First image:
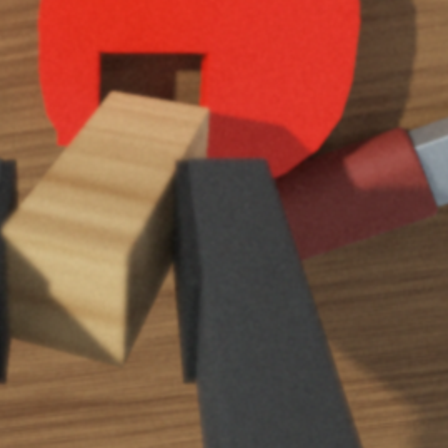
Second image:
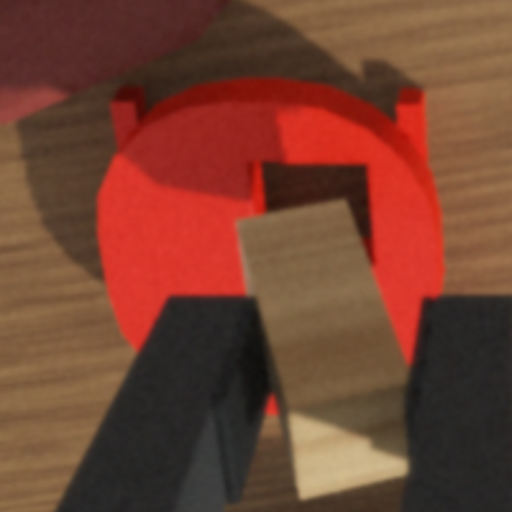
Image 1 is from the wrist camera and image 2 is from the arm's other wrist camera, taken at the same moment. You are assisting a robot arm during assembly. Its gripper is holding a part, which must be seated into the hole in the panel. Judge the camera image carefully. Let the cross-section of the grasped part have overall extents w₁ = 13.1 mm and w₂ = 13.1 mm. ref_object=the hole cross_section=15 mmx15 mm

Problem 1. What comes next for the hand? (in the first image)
Swing the part's back end 18.9° right and 8.5° away from the camera, pivoting on its tip. Then guide it straight in.
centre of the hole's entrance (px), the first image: (152, 100)
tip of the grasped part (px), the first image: (157, 145)
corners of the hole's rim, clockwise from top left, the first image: (99, 53), (208, 54), (203, 144), (98, 144)
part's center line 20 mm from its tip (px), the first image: (107, 226)
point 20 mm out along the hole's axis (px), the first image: (159, 190)
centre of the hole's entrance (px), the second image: (311, 214)
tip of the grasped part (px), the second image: (296, 252)
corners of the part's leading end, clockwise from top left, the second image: (235, 219), (345, 199), (353, 283), (247, 304)
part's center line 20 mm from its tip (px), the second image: (330, 358)
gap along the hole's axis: 10 mm
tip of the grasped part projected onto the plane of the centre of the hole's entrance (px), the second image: (309, 211)
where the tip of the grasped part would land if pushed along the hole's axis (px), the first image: (154, 103)
